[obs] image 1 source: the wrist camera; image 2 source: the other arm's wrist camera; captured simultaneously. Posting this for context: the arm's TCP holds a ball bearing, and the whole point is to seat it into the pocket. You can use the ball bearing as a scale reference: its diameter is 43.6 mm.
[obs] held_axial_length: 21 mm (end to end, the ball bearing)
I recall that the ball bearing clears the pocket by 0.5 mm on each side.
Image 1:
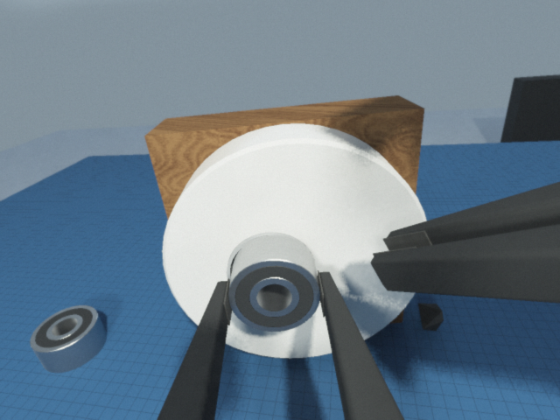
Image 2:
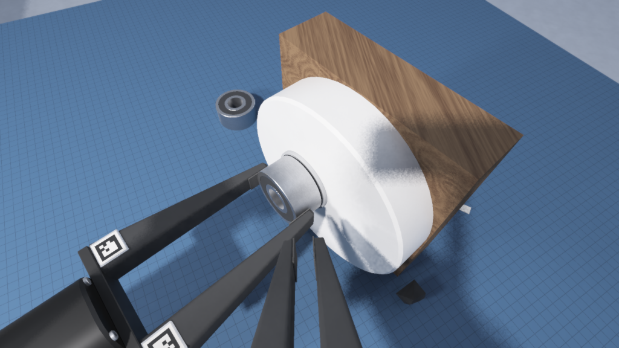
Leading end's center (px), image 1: (274, 270)
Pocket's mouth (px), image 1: (271, 273)
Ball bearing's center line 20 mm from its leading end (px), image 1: (274, 296)
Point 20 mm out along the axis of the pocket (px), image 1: (271, 298)
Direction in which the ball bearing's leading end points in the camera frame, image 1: [-0.02, -0.44, 0.90]
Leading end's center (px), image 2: (300, 182)
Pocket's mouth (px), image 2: (301, 181)
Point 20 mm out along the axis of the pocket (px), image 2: (279, 197)
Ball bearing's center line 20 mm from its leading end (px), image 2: (277, 197)
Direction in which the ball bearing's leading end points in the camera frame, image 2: [0.75, -0.52, 0.39]
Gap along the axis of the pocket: 2.6 mm
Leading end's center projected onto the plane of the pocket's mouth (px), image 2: (303, 180)
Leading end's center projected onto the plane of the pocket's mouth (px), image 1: (274, 267)
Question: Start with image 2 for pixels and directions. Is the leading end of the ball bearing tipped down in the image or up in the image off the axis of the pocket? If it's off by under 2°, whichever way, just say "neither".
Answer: neither
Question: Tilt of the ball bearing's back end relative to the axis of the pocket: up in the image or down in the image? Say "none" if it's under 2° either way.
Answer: none
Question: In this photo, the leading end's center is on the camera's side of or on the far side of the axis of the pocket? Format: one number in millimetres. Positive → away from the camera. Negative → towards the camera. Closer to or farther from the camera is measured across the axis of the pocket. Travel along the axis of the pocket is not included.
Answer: -3.8
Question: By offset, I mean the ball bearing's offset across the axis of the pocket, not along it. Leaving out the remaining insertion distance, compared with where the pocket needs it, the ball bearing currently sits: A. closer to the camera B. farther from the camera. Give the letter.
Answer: A
